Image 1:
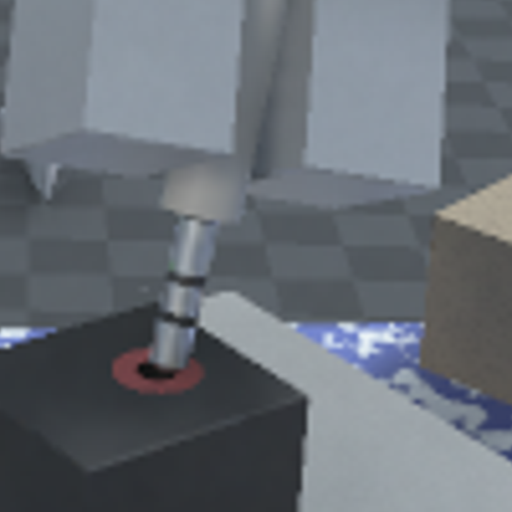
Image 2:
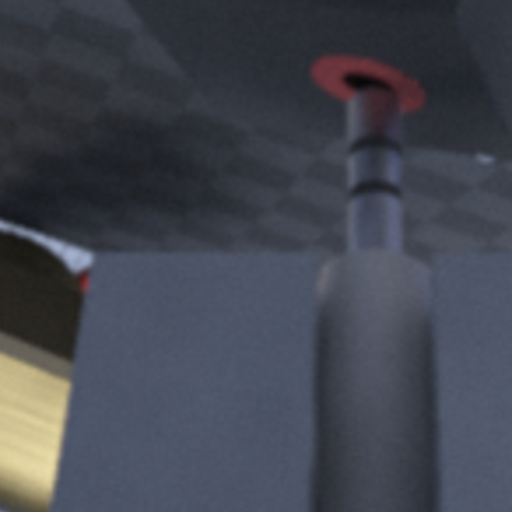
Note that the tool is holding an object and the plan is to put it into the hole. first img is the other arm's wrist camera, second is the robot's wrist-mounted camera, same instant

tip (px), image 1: (167, 368)
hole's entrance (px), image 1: (157, 370)
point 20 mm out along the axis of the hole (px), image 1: (170, 161)
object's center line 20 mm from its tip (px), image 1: (215, 146)
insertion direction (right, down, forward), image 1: [-0.07, 0.94, 0.33]
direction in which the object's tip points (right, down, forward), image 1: [-0.21, 0.98, 0.03]
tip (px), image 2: (375, 97)
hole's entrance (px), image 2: (368, 84)
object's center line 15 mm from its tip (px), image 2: (375, 290)
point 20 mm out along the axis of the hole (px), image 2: (289, 361)
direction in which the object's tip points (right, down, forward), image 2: [0.00, -0.88, 0.48]
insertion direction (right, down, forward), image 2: [0.25, -0.93, 0.27]
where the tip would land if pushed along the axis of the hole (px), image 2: (377, 91)
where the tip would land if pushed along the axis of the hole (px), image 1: (166, 373)
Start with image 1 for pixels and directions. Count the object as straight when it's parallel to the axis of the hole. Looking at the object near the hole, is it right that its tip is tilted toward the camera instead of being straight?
Yes
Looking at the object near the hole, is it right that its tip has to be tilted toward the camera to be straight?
No
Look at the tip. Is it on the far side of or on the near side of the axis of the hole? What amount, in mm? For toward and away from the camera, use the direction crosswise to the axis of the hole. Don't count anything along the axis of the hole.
0.5 mm to the near side
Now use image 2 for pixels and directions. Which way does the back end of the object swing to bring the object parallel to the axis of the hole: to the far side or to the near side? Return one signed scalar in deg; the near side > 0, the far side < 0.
-14
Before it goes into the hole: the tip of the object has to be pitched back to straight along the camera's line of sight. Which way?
Toward the lens
